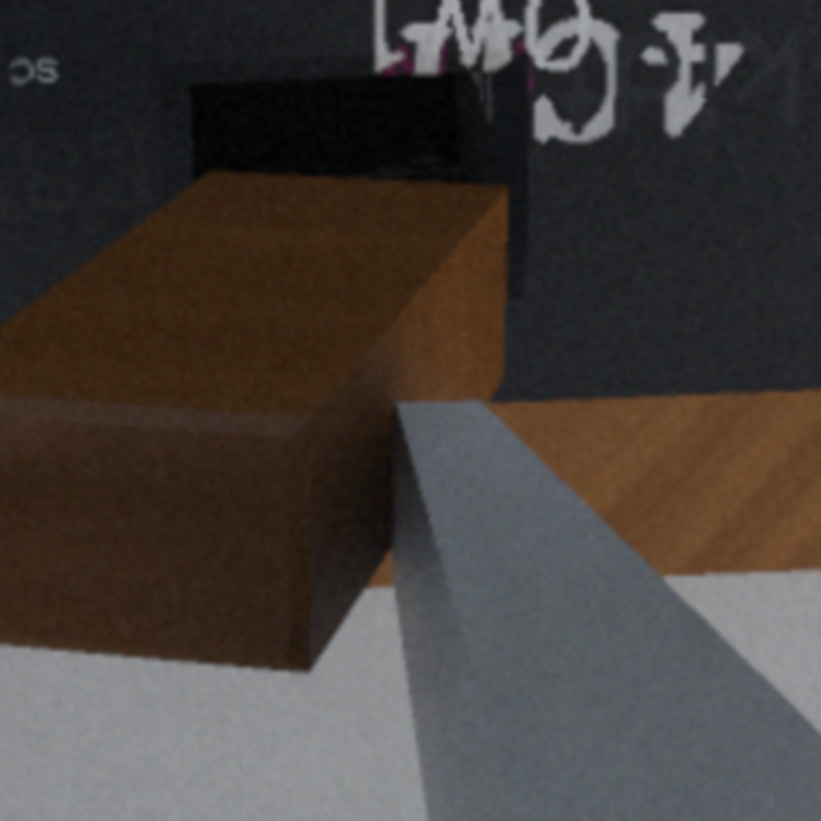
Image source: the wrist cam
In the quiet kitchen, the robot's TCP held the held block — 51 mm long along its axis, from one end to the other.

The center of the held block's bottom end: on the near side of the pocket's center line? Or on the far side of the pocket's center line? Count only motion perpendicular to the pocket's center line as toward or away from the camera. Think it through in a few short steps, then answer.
Tip at (358, 272), pocket at (345, 183)
Gap along the axis ≈ 10.9 mm
Pushed straight in, it lands at (346, 211)
Its miss has a component of 28.2 px to the far side
Scale that way ≈ 15.54 px/mm
Offset = 28.2 / 15.54 = 1.8 mm
Answer: far side
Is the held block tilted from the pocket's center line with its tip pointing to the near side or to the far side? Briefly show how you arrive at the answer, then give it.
Tip at (358, 272)
50 mm back along its center line: (111, 530)
If it were straight, that would be at (437, 672)
The difference has a component of 178.3 px to the near side
At about 21.19 px/mm, that's 178.3 / 21.19 = 8.4 mm
Its rear end leans asin(8.4 / 50) = 10° that way, so its tip points to the far side
Answer: far side
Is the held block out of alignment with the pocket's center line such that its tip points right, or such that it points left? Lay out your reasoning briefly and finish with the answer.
Tip at (358, 272)
50 mm back along its center line: (111, 530)
If it were straight, that would be at (437, 672)
The difference has a component of 290.3 px left
At about 23.53 px/mm, that's 290.3 / 23.53 = 12.3 mm
Its rear end leans asin(12.3 / 50) = 14° that way, so its tip points right
Answer: right
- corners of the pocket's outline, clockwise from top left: (189, 91), (497, 78), (497, 272), (197, 285)
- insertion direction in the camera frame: [-0.01, -0.39, 0.92]
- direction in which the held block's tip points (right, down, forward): [0.27, -0.27, 0.93]
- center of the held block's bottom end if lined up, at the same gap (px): (357, 242)
